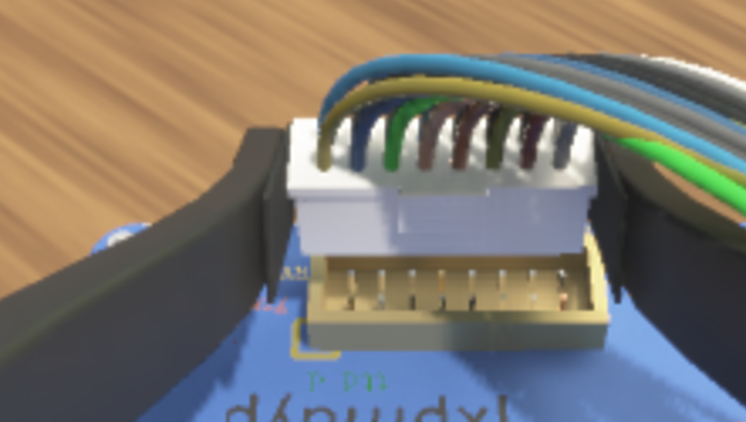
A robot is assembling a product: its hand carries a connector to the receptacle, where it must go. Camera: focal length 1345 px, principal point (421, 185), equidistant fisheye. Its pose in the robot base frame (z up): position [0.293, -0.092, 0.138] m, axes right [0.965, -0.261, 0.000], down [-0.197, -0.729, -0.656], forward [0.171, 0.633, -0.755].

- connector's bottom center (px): (441, 223)
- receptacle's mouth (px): (457, 278)
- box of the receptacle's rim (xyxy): [321, 245, 594, 311]
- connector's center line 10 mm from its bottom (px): (442, 173)
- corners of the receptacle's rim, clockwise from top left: (325, 246), (587, 245), (594, 310), (321, 311)
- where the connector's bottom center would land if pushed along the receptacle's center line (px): (440, 268)
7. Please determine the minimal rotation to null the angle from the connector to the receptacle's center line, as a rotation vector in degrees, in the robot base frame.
[0, 0, 0]
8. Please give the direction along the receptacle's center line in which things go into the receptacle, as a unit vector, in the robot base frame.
[0.00, 0.00, -1.00]
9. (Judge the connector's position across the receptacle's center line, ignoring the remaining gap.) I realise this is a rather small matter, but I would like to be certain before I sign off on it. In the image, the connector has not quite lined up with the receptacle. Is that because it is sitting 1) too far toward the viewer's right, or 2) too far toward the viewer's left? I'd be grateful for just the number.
2
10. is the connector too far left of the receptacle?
yes
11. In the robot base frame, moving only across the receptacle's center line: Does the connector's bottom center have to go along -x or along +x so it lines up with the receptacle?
+x
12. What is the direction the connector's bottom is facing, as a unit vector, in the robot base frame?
[0.01, 0.00, -1.00]
